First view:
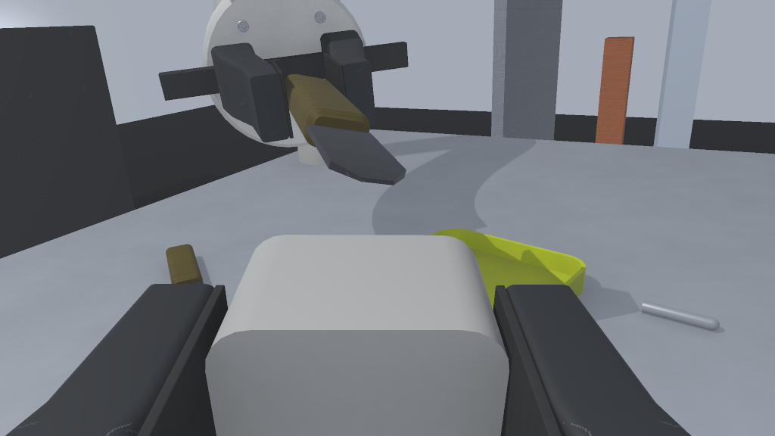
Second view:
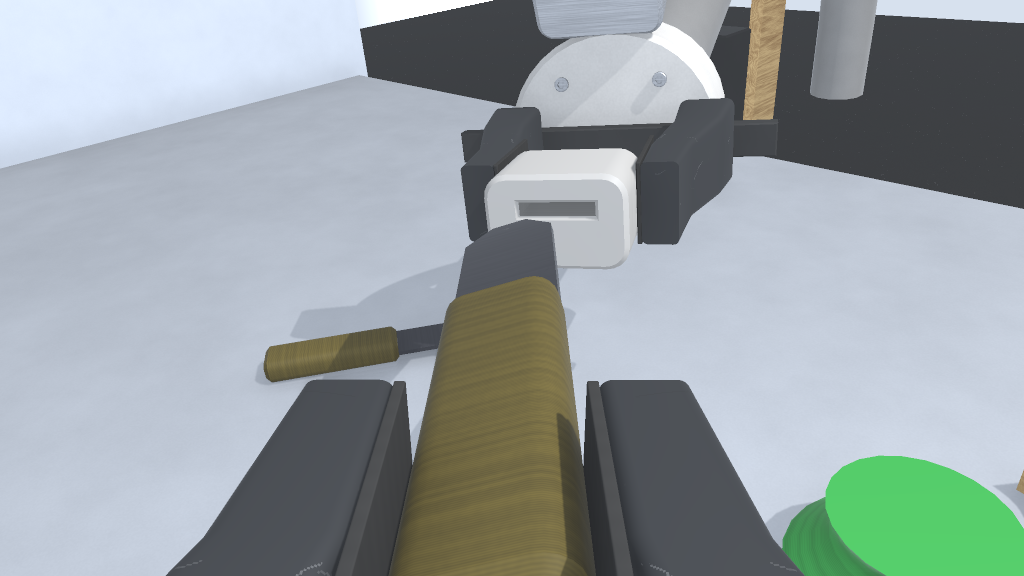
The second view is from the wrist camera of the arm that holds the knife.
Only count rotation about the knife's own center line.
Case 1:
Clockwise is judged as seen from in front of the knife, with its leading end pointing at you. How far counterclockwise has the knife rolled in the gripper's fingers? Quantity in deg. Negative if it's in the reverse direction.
-17
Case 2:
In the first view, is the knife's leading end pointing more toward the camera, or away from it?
Toward
